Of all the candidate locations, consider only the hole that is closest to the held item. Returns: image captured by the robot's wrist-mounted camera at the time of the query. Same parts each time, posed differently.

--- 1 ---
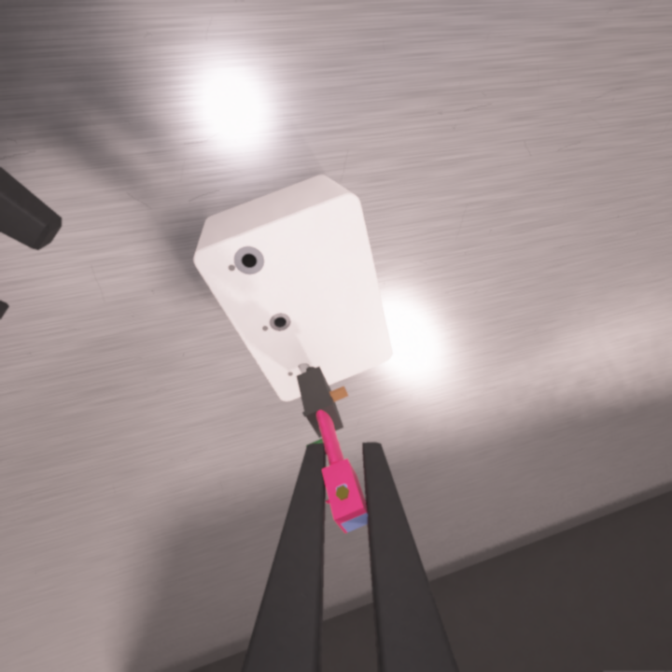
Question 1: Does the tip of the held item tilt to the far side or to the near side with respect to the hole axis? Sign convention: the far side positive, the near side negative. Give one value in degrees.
0.0

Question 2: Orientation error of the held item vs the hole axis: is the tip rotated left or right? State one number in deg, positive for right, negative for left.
0.0
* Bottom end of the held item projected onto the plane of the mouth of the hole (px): (309, 367)
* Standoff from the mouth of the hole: 2.1 mm

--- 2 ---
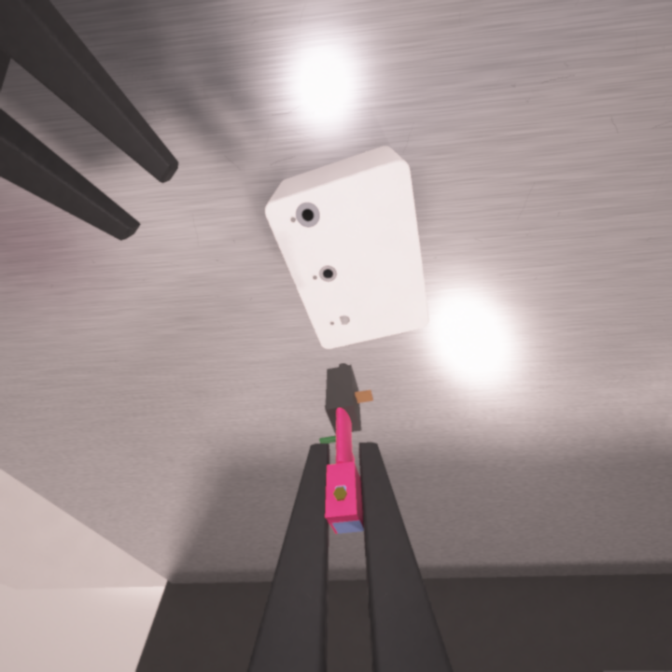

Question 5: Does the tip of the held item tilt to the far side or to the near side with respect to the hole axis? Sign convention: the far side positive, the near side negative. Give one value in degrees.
1.4

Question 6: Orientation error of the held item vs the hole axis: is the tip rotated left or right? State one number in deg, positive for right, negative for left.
0.2
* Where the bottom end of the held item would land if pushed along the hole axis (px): (342, 328)
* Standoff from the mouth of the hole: 25.5 mm

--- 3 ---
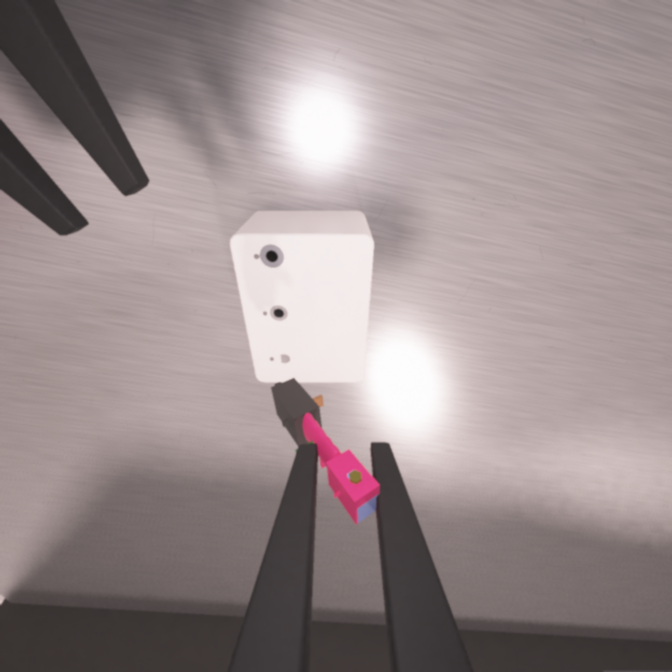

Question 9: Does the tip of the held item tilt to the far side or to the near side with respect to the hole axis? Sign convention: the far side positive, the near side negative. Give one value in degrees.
15.4

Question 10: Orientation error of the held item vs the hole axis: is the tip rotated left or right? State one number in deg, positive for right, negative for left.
-29.5
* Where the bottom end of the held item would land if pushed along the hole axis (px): (285, 352)
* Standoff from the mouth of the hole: 21.9 mm

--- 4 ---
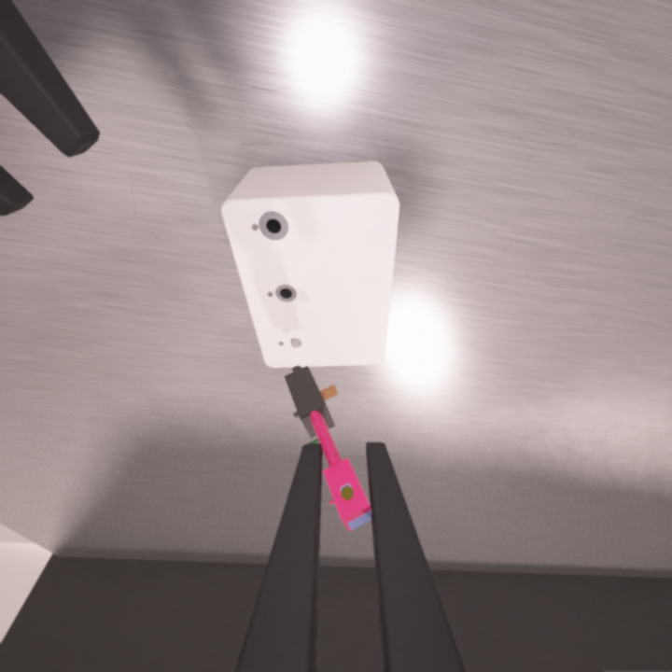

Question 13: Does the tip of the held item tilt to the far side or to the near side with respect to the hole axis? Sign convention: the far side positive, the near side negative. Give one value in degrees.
7.1

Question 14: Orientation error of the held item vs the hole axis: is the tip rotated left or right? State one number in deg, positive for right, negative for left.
-20.9
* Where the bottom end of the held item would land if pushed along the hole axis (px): (298, 349)
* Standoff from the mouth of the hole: 11.0 mm

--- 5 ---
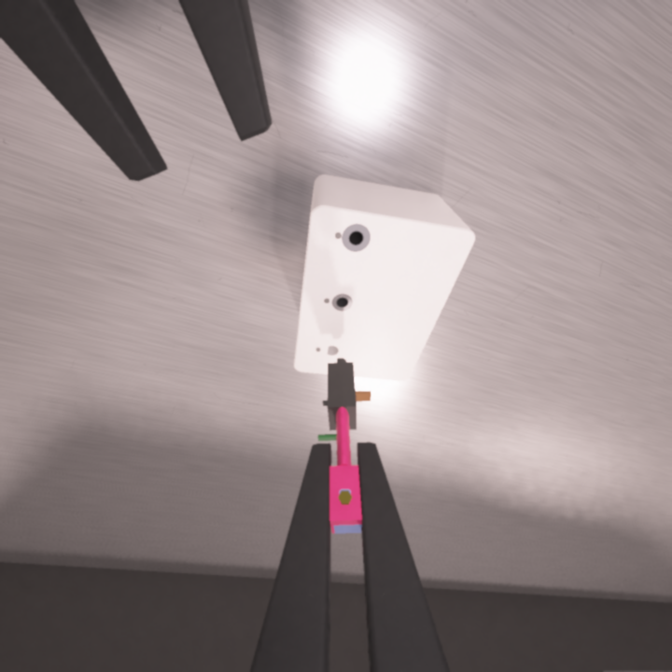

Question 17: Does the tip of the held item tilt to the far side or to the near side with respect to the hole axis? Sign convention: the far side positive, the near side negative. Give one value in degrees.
-1.1

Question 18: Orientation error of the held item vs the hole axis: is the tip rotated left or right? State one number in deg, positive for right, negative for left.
0.5
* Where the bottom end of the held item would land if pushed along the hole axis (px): (340, 349)
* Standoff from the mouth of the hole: 7.1 mm
